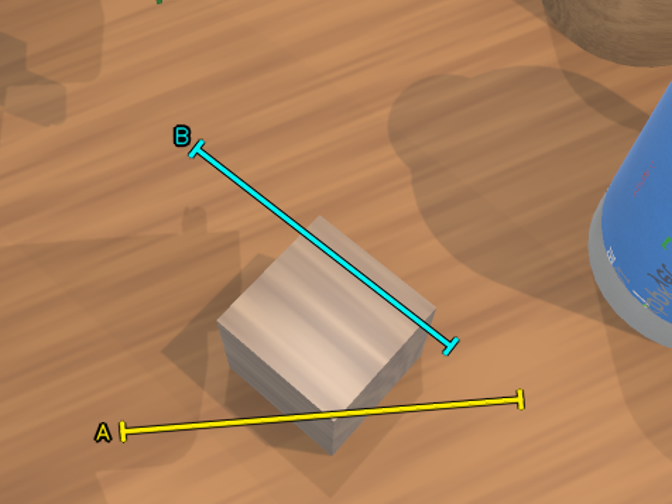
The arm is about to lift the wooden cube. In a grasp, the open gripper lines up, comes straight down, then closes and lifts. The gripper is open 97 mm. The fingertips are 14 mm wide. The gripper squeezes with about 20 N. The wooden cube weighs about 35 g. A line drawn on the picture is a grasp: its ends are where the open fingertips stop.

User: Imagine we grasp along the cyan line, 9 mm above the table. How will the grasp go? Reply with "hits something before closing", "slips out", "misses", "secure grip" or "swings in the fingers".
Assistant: slips out
